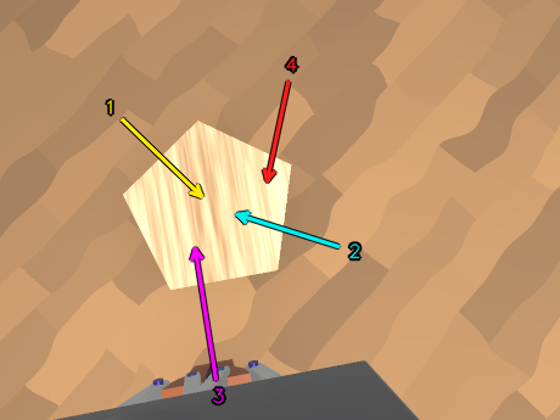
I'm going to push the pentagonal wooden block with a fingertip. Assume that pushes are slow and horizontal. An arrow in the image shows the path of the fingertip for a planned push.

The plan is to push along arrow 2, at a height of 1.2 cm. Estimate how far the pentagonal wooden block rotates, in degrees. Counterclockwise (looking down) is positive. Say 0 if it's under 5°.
0
